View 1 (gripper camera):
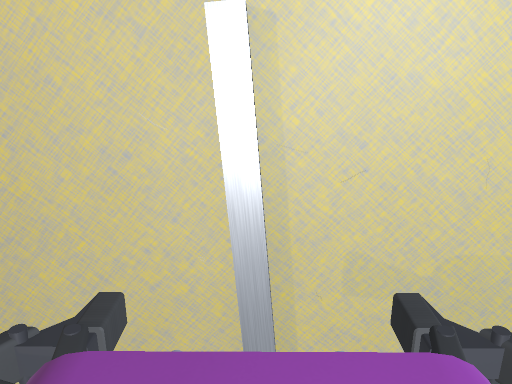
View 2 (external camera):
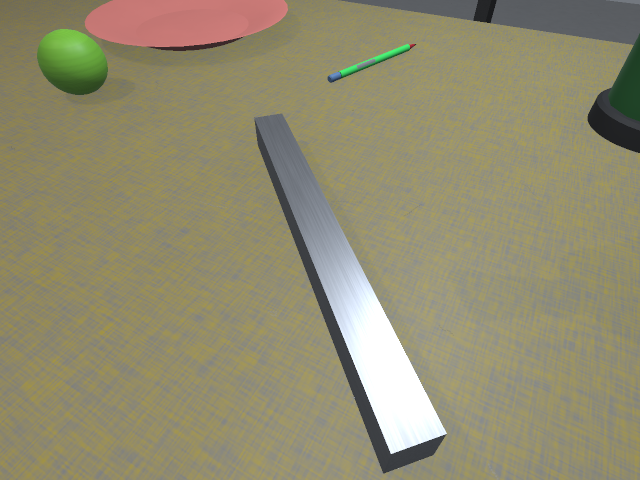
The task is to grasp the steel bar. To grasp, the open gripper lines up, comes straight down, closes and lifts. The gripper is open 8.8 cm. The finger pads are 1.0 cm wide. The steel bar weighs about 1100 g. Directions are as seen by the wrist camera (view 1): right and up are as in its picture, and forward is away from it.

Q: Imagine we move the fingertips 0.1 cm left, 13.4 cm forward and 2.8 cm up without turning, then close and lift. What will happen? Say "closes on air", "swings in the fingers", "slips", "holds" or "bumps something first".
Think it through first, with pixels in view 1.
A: Open fingertips: (187, 207) and (322, 208)
Their height above the table: 1.3 cm
Way in: clear.
The fingers overlap it by 1.1 cm from their tips.
Width at the pads: 2.2 cm
Once gripped, the pads press on it head-on.
Weight: about 1100 g
Center of mass: (246, 211), 0.2 cm horizontally from the middle of where it's gripped
The pads can hold that.
Answer: holds

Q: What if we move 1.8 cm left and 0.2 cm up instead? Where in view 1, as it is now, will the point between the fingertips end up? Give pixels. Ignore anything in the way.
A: (203, 302)

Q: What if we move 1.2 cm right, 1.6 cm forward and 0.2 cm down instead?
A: (290, 302)

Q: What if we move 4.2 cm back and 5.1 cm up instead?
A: (259, 138)
